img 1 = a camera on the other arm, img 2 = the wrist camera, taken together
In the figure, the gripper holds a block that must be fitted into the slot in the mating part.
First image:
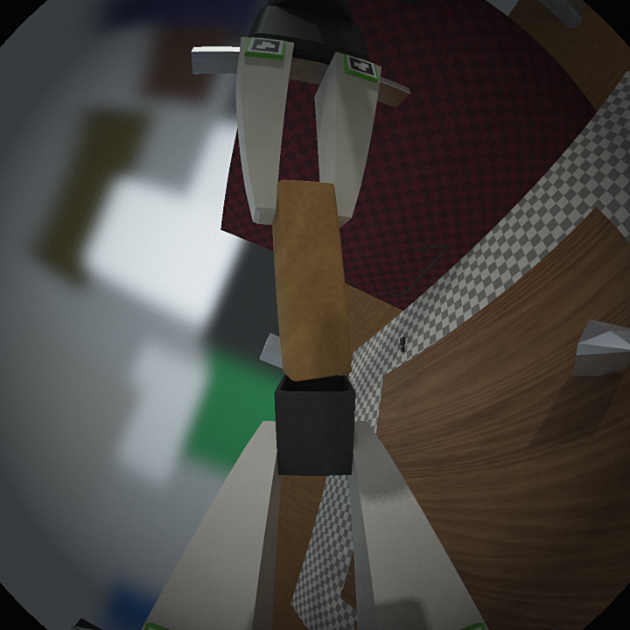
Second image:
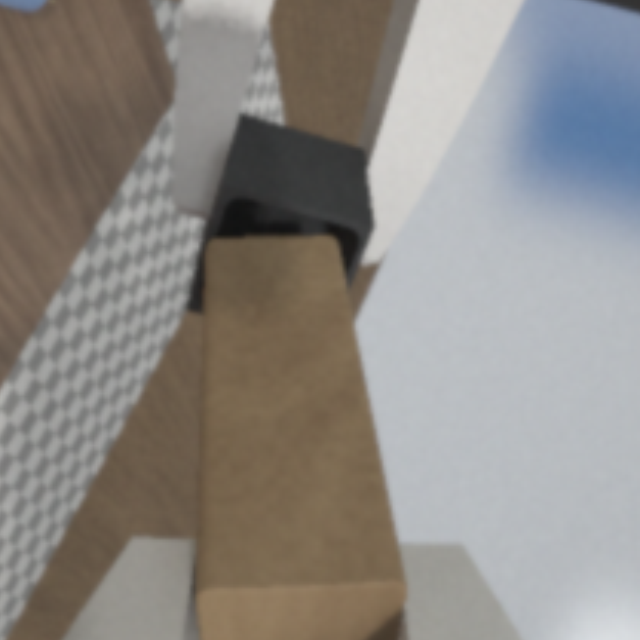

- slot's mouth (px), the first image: [314, 382]
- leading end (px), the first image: [315, 372]
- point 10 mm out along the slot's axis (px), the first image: [314, 354]
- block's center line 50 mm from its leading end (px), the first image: [304, 232]
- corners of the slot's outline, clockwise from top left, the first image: [286, 375], [343, 375], [351, 391], [278, 391]
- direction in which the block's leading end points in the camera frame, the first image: [0.08, 1.00, -0.01]
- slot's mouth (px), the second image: [277, 270]
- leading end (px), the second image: [272, 291]
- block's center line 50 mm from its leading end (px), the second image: [291, 531]
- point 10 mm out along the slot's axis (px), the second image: [275, 304]
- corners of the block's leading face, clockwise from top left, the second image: [205, 237], [338, 234], [334, 341], [210, 344]
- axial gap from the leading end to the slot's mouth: 4 mm
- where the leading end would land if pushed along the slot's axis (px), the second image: [273, 279]
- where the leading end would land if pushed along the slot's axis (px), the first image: [315, 381]
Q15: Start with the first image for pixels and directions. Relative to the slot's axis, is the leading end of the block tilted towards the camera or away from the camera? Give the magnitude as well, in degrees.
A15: 0 degrees
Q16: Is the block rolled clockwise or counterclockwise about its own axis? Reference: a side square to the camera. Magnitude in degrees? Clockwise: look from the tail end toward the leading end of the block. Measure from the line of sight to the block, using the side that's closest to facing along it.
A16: counterclockwise, 16 degrees
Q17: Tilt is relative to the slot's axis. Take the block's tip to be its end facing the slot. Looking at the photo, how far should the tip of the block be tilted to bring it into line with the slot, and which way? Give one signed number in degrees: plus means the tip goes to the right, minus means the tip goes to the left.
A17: -5°
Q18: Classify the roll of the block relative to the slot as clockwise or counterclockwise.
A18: counterclockwise
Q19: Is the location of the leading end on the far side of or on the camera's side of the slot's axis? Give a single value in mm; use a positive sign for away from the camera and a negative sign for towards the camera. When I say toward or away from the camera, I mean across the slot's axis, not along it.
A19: 2
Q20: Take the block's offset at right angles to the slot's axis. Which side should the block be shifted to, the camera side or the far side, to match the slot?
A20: The camera side, 2 mm.
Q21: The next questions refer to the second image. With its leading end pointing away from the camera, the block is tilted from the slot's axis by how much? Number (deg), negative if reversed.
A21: -1
